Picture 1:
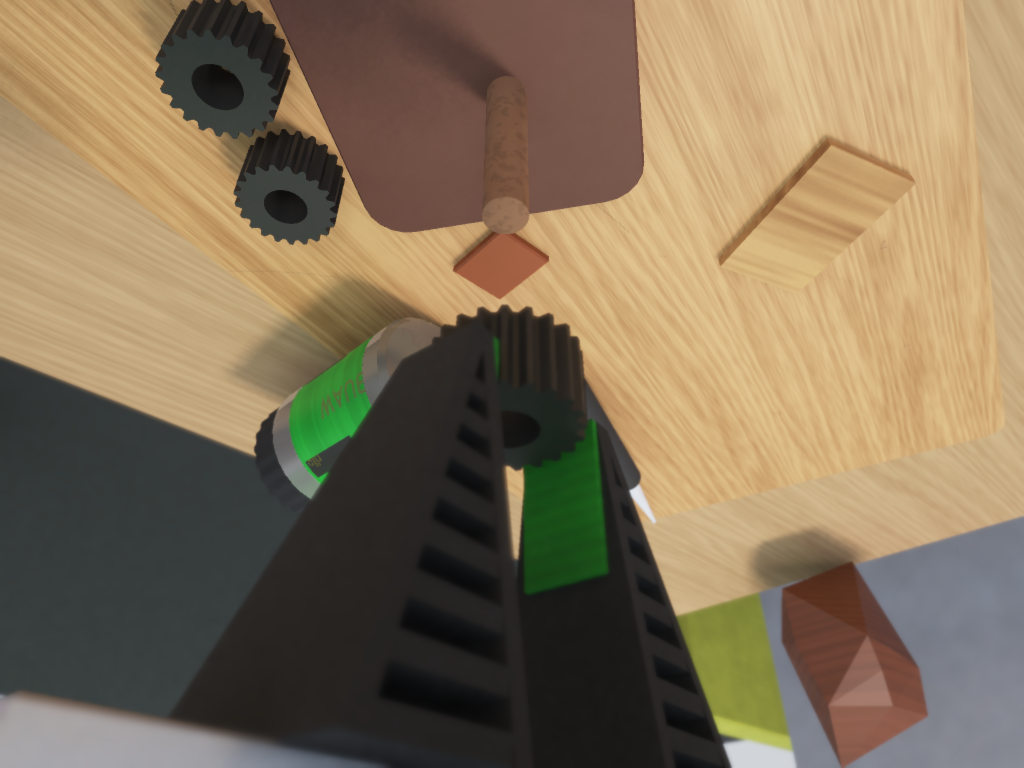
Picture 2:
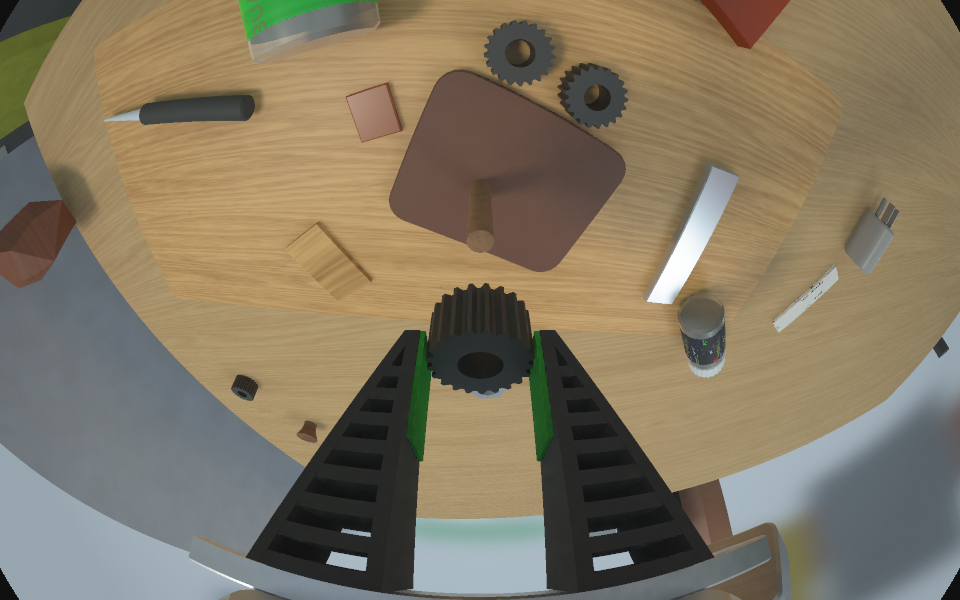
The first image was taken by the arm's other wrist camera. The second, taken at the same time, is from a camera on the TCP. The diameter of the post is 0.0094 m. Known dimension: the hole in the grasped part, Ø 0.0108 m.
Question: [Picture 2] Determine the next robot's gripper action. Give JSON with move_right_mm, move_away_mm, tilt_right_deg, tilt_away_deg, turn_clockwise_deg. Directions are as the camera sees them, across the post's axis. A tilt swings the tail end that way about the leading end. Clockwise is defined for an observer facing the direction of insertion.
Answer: {"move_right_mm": 0.0, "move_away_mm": -0.4, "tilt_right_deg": 0, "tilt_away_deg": 0, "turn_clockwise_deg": 0}
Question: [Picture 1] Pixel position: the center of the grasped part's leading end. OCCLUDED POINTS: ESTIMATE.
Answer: (506, 356)
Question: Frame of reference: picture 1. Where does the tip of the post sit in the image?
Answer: (505, 216)
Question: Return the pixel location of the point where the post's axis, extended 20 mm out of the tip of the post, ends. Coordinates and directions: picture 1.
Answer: (505, 288)
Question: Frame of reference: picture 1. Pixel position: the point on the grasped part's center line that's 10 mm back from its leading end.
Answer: (505, 405)
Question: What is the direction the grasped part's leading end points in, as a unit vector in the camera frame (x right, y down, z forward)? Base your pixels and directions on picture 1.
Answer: [0.00, -0.80, 0.60]
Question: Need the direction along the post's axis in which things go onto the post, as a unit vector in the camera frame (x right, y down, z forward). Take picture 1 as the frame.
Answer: [0.00, -0.80, 0.60]
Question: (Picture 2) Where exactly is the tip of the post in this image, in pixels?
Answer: (480, 241)
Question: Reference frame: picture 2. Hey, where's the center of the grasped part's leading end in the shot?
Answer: (480, 320)
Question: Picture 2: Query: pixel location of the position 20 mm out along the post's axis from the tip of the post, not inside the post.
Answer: (480, 279)
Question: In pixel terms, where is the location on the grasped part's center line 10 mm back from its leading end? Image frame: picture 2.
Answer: (480, 350)
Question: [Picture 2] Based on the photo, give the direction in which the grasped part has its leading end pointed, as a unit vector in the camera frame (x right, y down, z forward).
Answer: [0.00, -0.69, 0.73]
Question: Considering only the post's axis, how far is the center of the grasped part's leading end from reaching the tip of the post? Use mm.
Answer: 36 mm
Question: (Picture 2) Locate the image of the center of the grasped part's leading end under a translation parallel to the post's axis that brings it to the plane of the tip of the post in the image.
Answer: (480, 242)
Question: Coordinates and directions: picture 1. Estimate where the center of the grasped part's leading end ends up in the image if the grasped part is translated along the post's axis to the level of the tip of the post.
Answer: (507, 215)
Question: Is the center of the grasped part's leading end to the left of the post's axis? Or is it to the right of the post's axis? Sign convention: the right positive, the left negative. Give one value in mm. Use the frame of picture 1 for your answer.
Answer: 0
